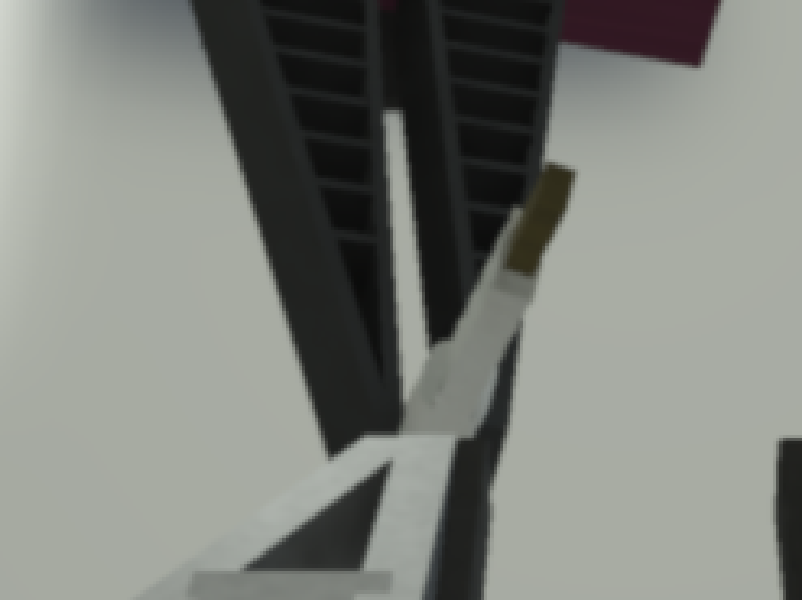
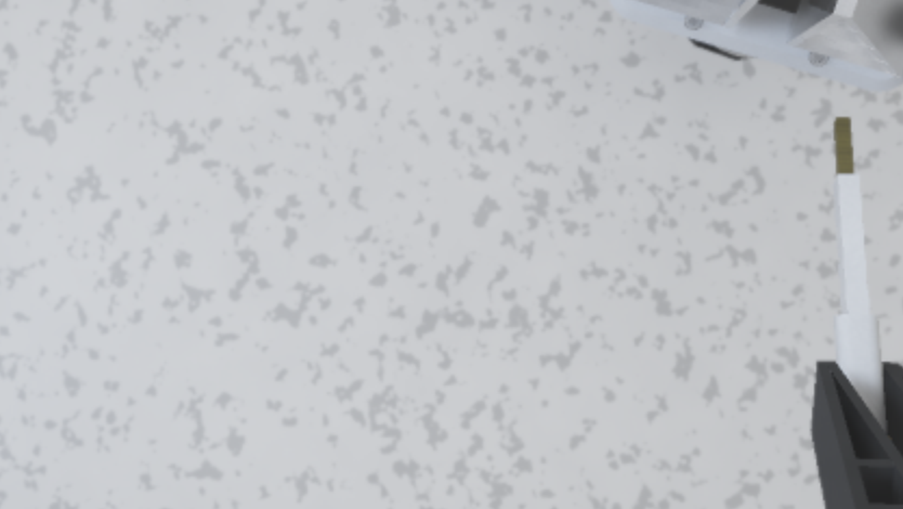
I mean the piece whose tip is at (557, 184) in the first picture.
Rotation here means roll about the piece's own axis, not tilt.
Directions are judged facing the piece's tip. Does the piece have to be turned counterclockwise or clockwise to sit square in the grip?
counterclockwise
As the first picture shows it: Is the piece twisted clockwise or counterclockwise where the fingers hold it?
clockwise
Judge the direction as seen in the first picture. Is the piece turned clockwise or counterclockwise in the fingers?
clockwise
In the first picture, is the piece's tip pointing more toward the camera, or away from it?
toward
